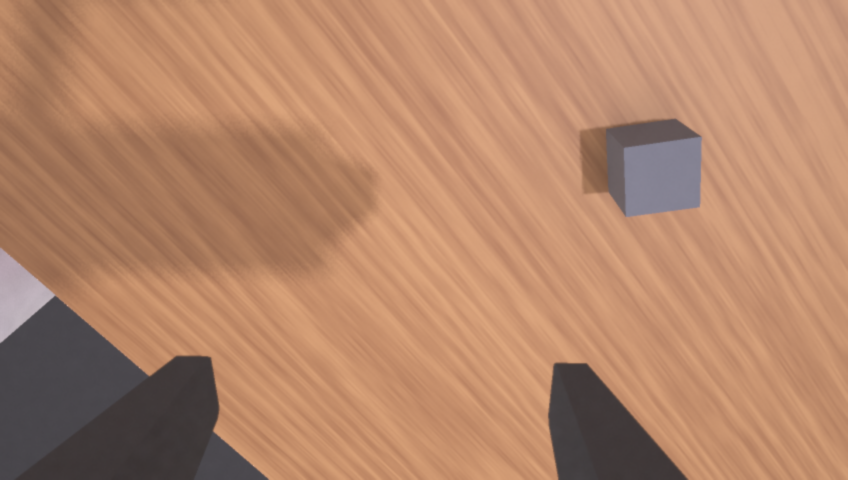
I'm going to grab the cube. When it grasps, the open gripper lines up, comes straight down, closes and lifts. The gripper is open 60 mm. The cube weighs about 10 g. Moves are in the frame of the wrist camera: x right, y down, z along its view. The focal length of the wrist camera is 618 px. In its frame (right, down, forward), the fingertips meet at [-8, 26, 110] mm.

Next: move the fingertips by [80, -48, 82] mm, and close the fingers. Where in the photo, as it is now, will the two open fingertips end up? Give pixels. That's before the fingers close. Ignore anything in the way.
[558, 168] and [752, 170]

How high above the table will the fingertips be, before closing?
15 mm

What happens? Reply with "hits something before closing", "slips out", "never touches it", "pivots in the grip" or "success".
success

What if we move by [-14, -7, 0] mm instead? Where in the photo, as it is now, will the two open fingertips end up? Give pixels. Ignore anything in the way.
[138, 342] and [472, 348]

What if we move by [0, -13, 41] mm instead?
[271, 291] and [516, 295]

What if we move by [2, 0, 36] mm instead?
[276, 348] and [529, 353]
